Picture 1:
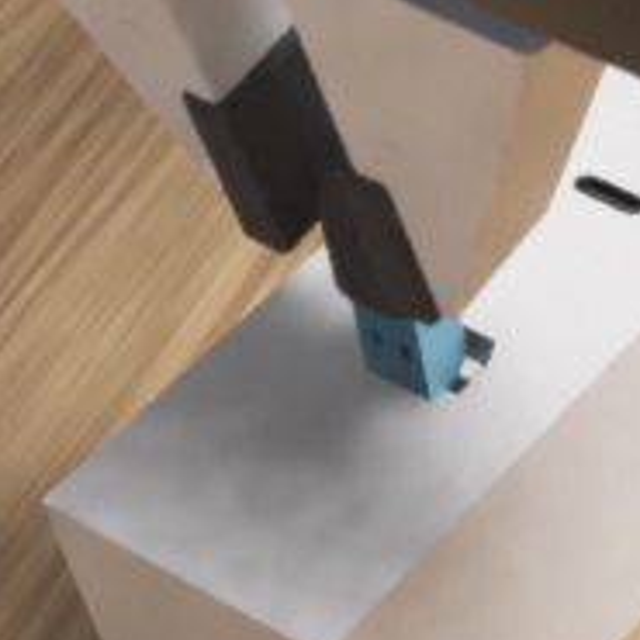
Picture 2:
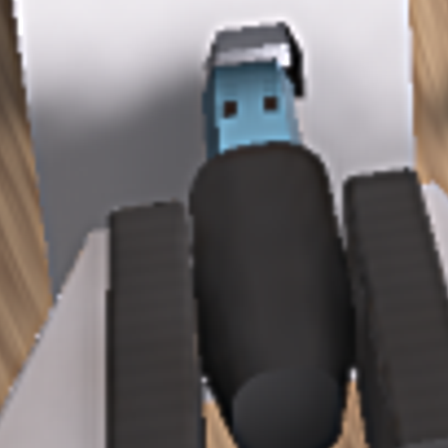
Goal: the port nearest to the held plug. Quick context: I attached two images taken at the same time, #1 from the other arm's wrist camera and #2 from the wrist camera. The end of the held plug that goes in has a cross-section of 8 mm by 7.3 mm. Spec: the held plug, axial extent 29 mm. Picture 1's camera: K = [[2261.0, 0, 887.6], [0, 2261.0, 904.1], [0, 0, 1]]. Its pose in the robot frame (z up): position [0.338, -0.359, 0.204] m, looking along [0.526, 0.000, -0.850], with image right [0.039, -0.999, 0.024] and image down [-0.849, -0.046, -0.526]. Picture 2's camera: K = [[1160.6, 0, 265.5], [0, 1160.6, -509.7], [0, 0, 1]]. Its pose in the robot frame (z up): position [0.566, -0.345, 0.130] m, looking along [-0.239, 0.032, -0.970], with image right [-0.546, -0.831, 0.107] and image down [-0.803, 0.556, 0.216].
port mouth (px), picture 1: (447, 353)
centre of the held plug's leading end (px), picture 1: (422, 365)
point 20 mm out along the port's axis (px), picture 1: (416, 193)
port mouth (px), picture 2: (254, 65)
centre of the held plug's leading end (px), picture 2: (246, 95)
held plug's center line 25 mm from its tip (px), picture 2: (280, 358)
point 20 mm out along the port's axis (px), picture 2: (281, 258)
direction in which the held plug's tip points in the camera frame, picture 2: [-0.11, -0.21, 0.97]
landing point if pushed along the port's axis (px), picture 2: (246, 93)
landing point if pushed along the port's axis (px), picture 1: (423, 366)
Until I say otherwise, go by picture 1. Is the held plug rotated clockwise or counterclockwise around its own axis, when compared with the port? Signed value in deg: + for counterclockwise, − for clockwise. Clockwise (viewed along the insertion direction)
0
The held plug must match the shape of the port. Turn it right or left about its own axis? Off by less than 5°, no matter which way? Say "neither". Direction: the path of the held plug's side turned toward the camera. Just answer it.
neither
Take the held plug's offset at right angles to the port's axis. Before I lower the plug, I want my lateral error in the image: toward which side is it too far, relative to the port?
The left.
